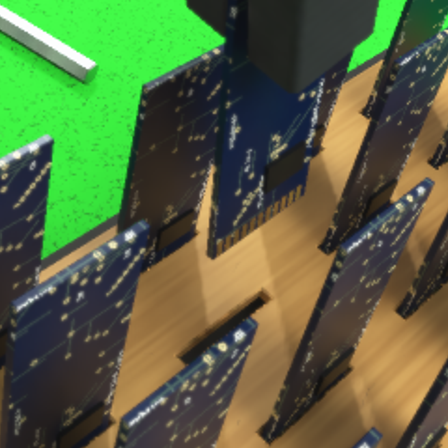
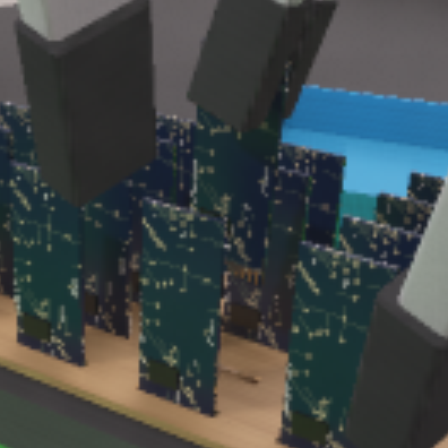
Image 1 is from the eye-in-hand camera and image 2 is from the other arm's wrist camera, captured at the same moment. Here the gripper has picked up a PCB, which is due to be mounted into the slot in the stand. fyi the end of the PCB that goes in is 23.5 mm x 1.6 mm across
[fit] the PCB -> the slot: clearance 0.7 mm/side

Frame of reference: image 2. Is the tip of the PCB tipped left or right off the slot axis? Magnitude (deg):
1° left

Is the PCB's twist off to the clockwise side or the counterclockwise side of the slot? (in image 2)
clockwise

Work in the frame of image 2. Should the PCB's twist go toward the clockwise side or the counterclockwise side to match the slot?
counterclockwise

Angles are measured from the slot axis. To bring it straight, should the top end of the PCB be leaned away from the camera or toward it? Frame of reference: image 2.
Lean it 7 degrees away from the camera.

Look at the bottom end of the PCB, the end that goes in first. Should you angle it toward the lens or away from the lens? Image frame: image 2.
toward
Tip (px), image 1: (256,224)
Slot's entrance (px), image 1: (225,324)
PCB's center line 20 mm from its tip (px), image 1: (267,143)
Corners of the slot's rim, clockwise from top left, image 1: (176,354), (261,288), (272,297), (187,364)
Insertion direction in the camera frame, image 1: [-0.19, 0.73, 0.65]
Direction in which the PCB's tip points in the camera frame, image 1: [-0.07, 0.75, 0.66]
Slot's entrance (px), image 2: (219,368)
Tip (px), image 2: (224,270)
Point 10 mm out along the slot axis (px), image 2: (221,336)
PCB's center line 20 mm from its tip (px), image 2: (231,203)
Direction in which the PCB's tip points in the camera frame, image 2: [-0.06, 0.81, 0.59]
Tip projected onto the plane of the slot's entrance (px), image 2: (218,368)
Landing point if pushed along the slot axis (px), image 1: (225,323)
